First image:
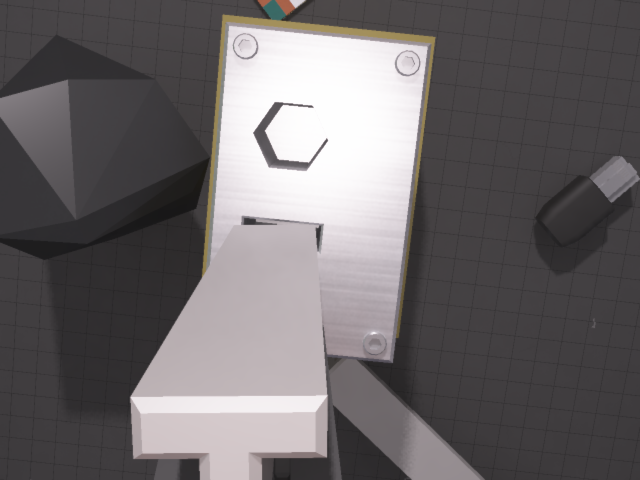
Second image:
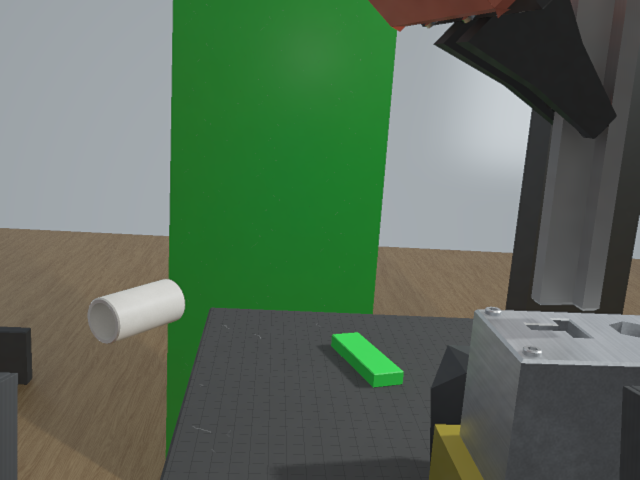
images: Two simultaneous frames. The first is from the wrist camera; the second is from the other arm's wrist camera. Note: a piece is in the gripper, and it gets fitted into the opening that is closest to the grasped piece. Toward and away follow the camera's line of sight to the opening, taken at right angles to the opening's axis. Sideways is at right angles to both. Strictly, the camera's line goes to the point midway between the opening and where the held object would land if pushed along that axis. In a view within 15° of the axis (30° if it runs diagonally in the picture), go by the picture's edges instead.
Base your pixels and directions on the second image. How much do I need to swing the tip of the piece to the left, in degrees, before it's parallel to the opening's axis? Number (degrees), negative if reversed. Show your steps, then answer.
Tip at [559, 302]
50 mm back along its center line: [578, 166]
If it were straight, that would be at [580, 166]
The difference has a component of 1.8 px to the left
At about 3.06 px/mm, that's 1.8 / 3.06 = 0.6 mm
Its rear end leans asin(0.6 / 50) = 1° that way, so its tip points to the right
=> 1

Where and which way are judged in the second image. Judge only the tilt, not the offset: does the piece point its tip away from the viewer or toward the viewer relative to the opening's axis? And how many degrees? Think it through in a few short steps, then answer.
If it were straight, the piece would be seen about 74° from end-on
It's seen about 73° from end-on
Its rear end leans 74 - 73 = 1° toward the viewer, so its tip points away from the viewer
=> 1° away

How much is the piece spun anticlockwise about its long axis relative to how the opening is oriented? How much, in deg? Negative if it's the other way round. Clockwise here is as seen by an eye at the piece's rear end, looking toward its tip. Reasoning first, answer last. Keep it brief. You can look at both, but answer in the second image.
Across its tip, its midline runs from [538, 303] to [580, 302]
Matched to the opening, that would run from [537, 302] to [582, 303]
So it's rolled about 6° anticlockwise
=> 6
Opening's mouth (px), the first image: [279, 259]
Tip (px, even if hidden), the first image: [275, 263]
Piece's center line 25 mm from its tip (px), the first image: [270, 288]
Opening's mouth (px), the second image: [554, 327]
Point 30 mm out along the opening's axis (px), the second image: [566, 248]
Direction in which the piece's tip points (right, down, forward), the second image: [-0.04, 0.97, 0.24]
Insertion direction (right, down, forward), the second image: [-0.06, 0.97, 0.22]
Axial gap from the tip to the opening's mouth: 9.2 mm
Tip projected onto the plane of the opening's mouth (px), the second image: [556, 326]
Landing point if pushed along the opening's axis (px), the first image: [277, 256]
